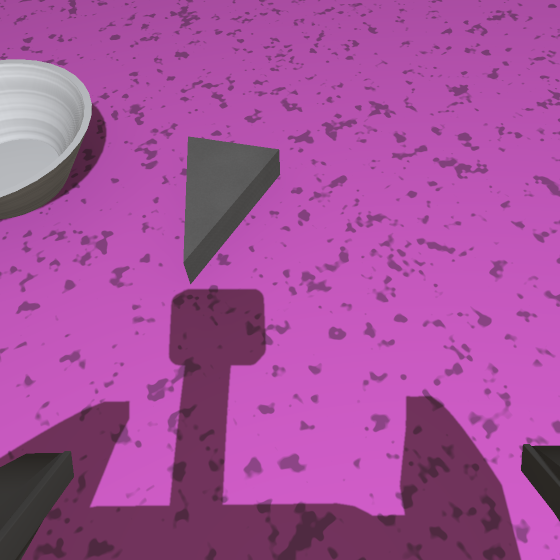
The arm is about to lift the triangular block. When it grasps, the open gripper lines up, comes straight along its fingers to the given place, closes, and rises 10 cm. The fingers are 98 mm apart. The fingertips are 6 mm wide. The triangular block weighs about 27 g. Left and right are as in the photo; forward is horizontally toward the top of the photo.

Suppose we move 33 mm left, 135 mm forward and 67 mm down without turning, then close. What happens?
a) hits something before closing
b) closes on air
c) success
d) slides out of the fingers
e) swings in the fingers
c

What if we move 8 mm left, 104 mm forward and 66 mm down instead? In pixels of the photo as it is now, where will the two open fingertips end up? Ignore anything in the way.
(163, 256) and (385, 251)

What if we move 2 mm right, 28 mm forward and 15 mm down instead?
(123, 372) and (482, 366)

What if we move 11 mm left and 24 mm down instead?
(66, 486) and (445, 480)

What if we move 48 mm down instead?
(132, 502) and (461, 498)

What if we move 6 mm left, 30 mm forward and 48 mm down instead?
(129, 405) and (425, 400)
